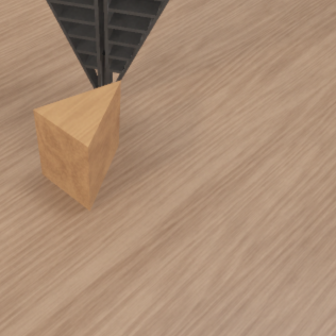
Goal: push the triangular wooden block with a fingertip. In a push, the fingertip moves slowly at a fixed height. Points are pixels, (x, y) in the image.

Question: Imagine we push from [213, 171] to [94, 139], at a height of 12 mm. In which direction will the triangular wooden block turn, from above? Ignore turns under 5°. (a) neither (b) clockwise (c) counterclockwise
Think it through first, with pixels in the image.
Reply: In the image, it goes mostly left.
The center of mass is at [82, 145]. Projected to the push's height, it's at [83, 159].
The push's line passes above the center of mass.
Pushing left, above the center of mass, turns it counterclockwise.
Answer: c
